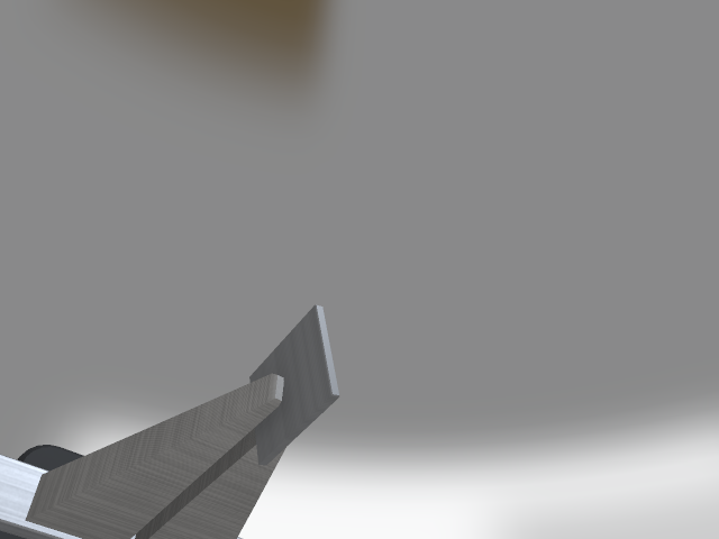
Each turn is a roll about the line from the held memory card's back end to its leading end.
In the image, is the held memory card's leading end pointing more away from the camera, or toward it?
toward
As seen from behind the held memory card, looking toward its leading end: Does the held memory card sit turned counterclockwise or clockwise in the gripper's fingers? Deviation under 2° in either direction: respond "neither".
clockwise
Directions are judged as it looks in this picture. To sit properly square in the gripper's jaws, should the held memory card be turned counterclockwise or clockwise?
clockwise
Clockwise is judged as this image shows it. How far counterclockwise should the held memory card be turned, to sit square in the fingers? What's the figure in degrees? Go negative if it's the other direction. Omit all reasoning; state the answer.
-13
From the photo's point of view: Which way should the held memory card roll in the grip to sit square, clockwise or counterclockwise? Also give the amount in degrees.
13° clockwise
